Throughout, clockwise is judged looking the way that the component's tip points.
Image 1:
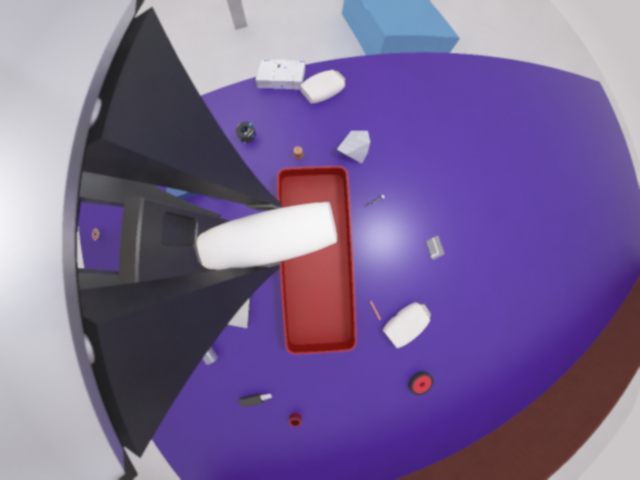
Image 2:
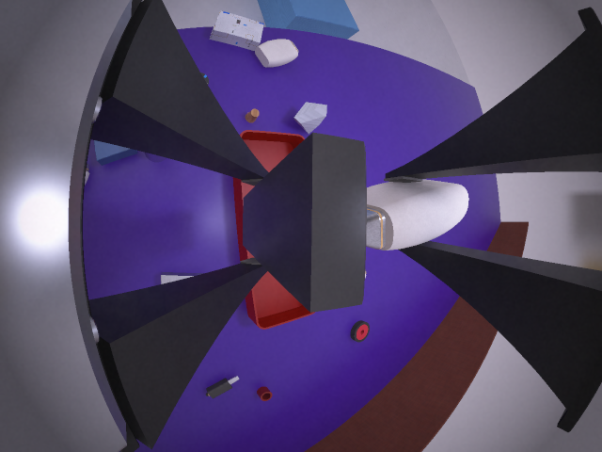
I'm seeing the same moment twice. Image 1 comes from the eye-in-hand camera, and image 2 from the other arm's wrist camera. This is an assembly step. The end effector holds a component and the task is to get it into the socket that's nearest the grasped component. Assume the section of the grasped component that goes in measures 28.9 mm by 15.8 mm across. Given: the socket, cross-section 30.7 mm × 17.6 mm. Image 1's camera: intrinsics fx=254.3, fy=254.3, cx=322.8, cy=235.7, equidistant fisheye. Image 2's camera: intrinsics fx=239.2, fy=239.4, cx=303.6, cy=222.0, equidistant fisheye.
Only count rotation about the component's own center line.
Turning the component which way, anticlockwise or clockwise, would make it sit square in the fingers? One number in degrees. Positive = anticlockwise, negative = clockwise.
-9
